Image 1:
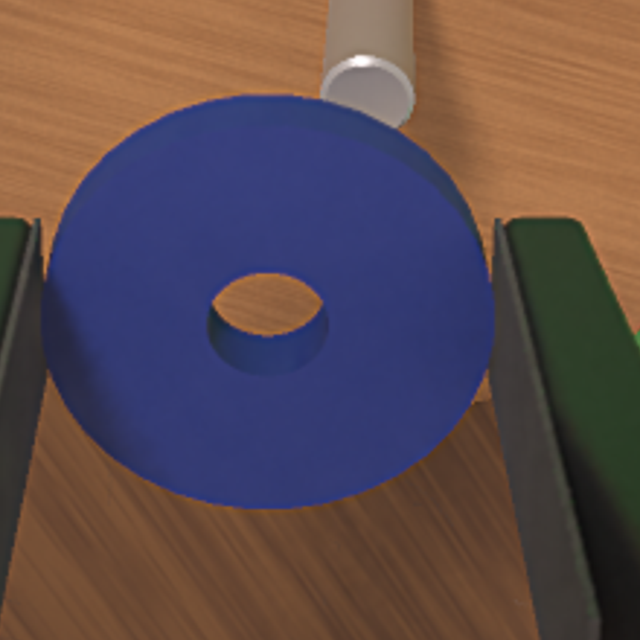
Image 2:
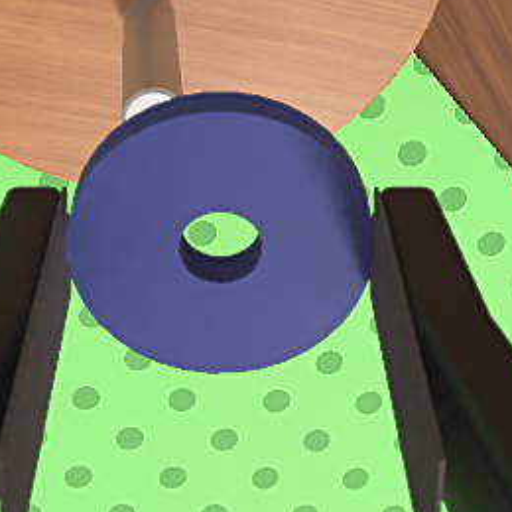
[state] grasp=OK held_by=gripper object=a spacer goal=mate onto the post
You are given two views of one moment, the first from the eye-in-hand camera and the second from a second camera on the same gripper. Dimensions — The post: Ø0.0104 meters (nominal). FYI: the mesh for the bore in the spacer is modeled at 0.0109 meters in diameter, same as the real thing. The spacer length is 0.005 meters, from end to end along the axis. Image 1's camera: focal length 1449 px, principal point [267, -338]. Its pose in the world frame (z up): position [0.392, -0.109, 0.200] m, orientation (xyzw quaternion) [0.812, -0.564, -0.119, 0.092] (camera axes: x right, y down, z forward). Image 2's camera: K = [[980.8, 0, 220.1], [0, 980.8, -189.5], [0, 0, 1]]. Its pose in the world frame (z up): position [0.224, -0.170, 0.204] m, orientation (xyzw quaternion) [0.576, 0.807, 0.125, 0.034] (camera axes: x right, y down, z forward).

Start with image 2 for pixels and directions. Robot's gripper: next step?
Tilt the spacer's tail end 5° right, pivoting on its leading end. Shift the spacer 8.5 mm left and 0.6 mm away from the camera. Then push it straight on.
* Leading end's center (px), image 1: [267, 285]
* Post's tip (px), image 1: [367, 101]
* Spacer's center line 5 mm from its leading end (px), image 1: [267, 324]
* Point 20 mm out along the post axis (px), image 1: [361, 219]
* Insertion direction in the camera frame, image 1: [0.09, -0.28, 0.95]
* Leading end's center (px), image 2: [220, 221]
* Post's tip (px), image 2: [153, 118]
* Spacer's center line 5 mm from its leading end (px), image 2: [220, 247]
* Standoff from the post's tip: 28.5 mm
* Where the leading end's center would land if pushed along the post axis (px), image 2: [204, 109]
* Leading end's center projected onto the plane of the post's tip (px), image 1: [290, 106]
